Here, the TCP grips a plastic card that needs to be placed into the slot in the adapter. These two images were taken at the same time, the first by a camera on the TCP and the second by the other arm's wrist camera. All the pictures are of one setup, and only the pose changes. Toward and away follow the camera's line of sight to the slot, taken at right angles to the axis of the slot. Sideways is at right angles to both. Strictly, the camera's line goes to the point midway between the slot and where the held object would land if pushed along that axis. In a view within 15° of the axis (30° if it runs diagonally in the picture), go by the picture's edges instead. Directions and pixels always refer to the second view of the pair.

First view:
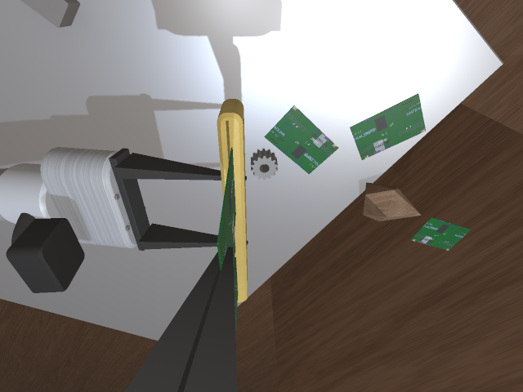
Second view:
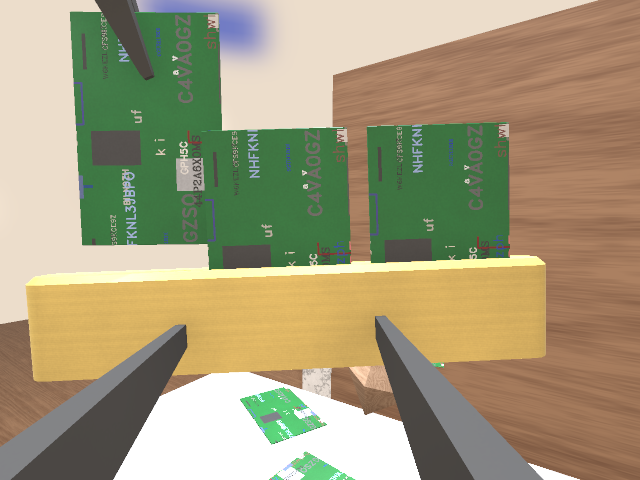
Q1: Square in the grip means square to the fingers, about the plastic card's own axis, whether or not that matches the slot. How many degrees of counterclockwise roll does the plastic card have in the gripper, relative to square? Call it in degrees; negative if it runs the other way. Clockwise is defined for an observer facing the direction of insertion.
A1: 0.0
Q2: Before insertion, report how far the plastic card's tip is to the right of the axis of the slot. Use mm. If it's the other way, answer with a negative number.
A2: 13.1
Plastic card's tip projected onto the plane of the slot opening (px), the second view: x=156, y=270

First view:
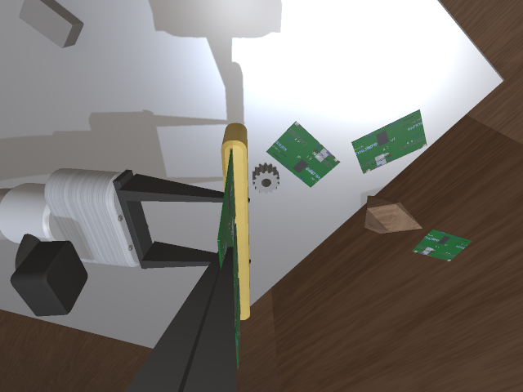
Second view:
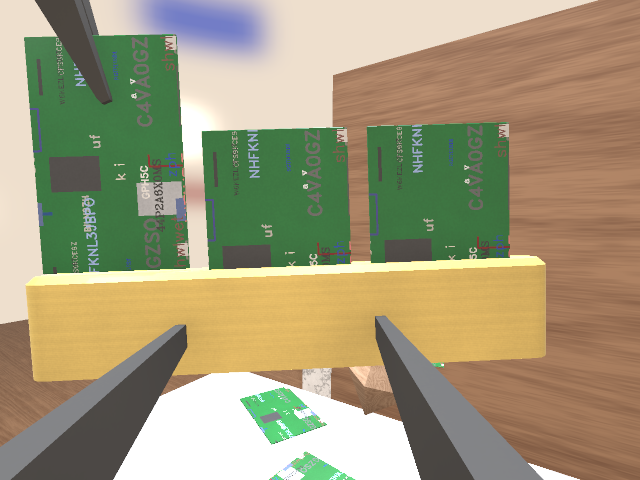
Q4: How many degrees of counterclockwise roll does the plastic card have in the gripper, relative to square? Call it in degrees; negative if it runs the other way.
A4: 0.0
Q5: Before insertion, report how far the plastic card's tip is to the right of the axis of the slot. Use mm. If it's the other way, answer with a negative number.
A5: 0.1
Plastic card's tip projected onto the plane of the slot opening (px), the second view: x=117, y=273
